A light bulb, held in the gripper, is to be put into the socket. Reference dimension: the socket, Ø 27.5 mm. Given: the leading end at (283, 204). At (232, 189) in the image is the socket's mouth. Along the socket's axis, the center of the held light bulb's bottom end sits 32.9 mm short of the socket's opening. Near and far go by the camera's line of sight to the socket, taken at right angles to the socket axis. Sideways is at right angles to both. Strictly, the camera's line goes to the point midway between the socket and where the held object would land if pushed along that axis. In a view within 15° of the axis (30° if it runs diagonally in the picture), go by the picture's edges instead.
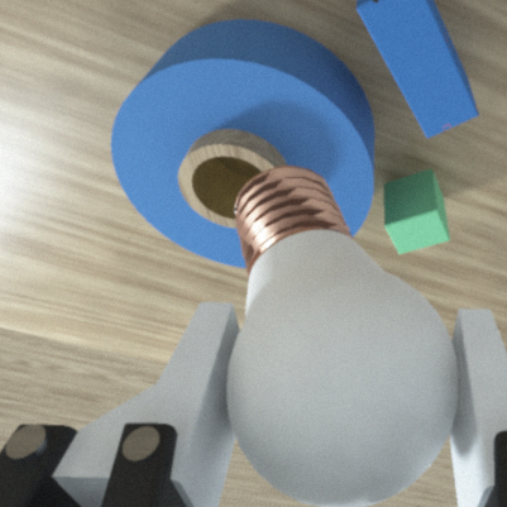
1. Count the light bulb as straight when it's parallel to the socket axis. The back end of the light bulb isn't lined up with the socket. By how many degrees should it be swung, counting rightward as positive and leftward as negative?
-20°

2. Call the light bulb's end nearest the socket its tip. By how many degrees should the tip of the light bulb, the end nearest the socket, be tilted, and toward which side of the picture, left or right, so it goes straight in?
20° to the right

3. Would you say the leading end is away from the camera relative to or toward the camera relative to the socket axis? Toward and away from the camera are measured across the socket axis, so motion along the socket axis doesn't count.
toward

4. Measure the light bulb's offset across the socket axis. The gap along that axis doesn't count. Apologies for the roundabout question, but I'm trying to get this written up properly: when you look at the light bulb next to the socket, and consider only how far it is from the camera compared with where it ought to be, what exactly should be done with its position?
Move it farther from the camera

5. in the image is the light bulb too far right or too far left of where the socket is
too far right

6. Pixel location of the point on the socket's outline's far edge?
(225, 217)

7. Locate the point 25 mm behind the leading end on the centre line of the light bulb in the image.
(306, 270)

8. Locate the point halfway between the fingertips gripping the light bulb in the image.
(346, 344)

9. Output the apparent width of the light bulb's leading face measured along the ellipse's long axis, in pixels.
91

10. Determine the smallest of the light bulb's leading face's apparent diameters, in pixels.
69

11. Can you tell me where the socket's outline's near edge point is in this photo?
(241, 159)

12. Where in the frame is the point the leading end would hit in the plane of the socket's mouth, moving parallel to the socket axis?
(299, 138)
